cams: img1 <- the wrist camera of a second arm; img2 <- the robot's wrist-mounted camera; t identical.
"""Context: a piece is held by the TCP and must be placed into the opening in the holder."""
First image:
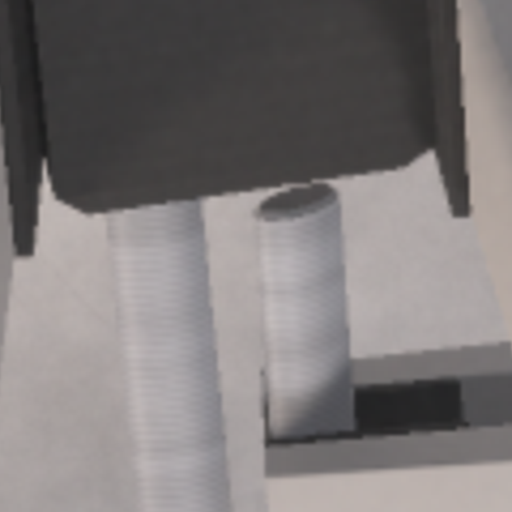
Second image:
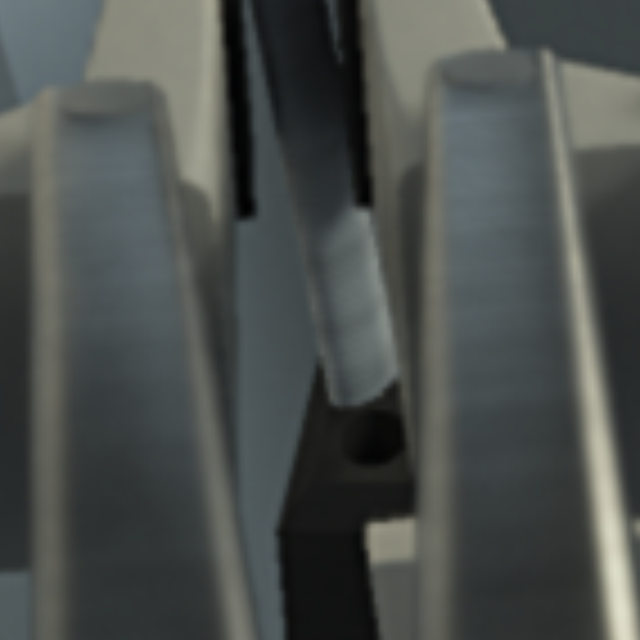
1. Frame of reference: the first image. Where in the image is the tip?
(296, 197)
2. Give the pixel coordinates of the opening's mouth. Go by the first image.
(309, 155)
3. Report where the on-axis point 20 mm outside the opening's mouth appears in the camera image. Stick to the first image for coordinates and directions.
(332, 408)
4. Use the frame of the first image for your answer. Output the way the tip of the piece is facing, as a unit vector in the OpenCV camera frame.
[-0.07, -0.96, -0.26]
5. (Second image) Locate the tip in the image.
(365, 386)
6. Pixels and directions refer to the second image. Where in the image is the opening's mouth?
(374, 437)
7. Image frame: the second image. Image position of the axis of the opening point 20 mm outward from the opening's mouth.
(355, 177)
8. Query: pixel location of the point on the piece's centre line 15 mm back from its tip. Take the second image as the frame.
(326, 194)
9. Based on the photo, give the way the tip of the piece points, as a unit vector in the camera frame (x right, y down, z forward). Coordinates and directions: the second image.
[0.18, 0.96, 0.23]
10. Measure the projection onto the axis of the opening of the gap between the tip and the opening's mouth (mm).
3.3 mm
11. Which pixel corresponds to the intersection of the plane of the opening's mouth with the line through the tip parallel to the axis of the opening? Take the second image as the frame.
(368, 429)
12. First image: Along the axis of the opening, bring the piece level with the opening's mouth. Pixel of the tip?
(292, 155)
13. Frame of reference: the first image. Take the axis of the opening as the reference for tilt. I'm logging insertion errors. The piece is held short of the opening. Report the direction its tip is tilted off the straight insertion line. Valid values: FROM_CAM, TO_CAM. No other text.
TO_CAM
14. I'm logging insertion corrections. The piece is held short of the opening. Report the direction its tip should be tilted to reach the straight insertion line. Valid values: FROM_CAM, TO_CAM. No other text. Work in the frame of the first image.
FROM_CAM
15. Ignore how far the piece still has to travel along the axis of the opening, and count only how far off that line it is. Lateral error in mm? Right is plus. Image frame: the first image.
-1.3 mm
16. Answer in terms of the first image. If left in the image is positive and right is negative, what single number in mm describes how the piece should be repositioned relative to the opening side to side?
-1.3 mm
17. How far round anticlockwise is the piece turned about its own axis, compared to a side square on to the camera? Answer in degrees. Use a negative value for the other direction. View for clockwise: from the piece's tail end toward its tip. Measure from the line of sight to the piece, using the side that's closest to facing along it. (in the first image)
-30.2
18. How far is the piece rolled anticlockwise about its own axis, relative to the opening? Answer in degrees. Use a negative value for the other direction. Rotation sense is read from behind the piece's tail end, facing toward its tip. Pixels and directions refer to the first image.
-20.8
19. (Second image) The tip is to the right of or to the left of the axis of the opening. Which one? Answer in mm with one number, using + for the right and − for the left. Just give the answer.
-0.4
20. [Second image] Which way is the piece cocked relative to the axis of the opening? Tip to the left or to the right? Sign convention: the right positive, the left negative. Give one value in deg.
6.4
